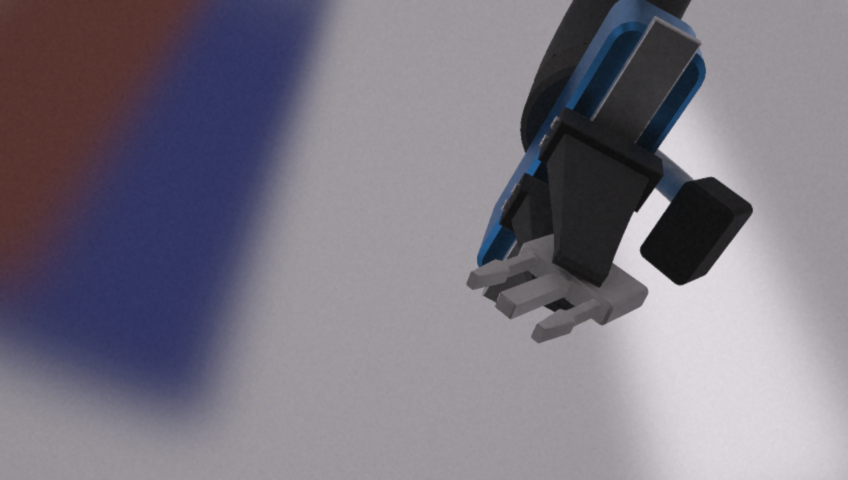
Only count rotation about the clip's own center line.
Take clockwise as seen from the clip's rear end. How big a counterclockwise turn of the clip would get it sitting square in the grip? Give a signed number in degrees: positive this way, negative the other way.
7

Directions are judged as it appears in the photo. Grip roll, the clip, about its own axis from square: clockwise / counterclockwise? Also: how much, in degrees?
Counterclockwise, 7°
